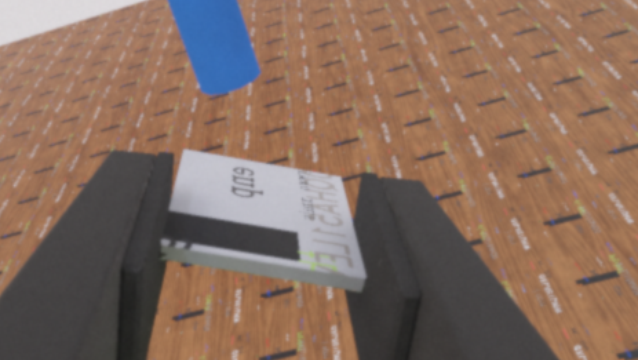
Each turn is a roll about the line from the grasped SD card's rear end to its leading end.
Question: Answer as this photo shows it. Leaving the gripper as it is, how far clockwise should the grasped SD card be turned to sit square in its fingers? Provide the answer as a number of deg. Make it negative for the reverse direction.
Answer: -5
